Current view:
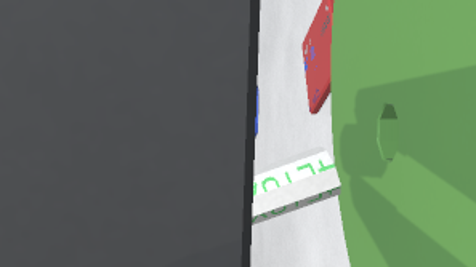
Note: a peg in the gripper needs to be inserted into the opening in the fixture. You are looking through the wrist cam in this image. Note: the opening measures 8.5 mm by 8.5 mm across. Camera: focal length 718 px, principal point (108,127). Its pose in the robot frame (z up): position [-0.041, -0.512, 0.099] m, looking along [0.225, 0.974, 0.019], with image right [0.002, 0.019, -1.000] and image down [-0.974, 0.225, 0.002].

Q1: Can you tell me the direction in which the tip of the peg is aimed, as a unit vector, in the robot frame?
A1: [0.32, -0.11, -0.94]
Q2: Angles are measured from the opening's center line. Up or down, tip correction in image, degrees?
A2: Down 19.7°
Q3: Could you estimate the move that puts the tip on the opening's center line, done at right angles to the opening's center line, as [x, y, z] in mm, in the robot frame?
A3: [5.3, -3.1, 0.0]
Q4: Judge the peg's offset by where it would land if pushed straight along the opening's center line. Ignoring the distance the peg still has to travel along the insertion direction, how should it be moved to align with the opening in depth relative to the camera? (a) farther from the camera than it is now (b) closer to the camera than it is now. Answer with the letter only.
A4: b
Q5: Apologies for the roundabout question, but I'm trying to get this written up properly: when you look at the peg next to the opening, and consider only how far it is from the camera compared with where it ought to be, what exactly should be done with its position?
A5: Move it closer to the camera
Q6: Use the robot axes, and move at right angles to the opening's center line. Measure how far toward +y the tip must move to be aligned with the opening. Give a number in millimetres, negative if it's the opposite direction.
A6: -3.1
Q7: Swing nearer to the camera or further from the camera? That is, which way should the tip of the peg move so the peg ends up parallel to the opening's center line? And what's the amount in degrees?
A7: further, 2.7°
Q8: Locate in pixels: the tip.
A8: (330,169)
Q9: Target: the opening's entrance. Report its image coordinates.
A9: (387,132)
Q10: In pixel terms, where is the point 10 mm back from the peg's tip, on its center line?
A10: (269,191)
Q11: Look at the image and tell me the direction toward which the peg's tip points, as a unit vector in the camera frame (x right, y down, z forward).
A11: [0.94, -0.34, -0.05]
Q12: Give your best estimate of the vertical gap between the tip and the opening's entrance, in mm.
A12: 8.3 mm
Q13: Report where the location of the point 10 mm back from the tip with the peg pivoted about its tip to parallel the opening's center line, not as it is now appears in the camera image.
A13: (266,170)
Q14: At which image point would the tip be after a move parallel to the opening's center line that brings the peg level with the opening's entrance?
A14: (383,169)
